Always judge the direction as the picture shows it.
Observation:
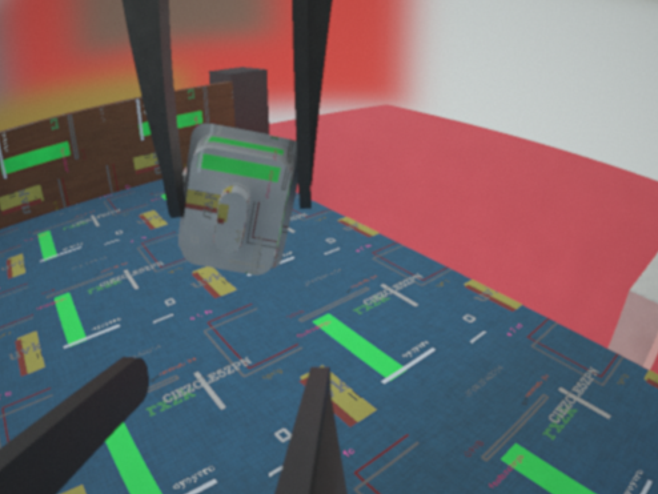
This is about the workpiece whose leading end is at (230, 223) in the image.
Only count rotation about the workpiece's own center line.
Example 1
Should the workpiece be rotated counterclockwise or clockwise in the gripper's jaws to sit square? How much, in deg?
counterclockwise, 15°
